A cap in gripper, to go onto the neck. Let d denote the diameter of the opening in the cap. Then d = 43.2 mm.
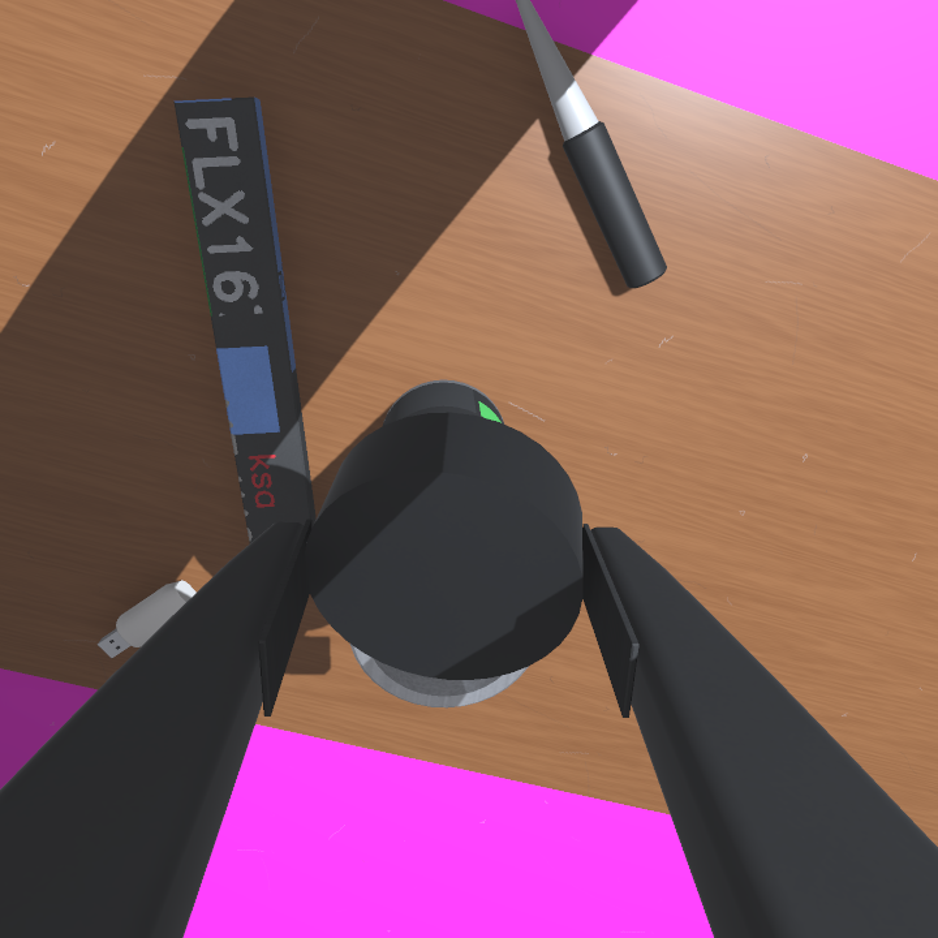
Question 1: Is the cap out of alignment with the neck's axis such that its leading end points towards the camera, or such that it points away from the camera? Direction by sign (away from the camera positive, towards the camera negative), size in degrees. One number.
-14
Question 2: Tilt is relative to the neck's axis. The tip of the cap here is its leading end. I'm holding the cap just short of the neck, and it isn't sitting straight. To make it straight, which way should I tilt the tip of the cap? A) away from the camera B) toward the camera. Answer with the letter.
A
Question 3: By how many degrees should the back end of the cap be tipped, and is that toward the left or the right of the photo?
9°, toward the right.
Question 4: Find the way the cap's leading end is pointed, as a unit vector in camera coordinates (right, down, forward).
[0.12, -0.56, 0.82]
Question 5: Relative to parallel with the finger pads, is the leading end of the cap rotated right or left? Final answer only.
Right
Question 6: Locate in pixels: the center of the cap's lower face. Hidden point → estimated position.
[455, 520]
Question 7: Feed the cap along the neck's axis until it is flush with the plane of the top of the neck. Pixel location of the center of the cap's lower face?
[454, 488]
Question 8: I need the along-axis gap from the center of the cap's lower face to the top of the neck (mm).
15
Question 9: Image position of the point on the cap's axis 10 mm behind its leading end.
[447, 556]
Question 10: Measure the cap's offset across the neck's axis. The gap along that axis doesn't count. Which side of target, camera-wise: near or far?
Near.
